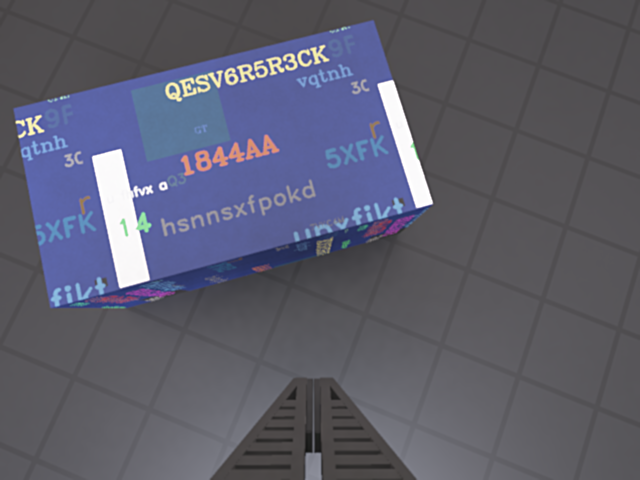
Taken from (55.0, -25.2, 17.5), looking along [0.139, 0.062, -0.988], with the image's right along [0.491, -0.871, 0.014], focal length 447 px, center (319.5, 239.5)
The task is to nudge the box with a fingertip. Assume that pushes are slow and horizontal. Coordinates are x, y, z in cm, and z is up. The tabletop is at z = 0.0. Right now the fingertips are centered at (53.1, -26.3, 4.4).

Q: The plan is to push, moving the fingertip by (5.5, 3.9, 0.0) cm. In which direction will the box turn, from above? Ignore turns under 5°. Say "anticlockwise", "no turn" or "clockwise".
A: anticlockwise
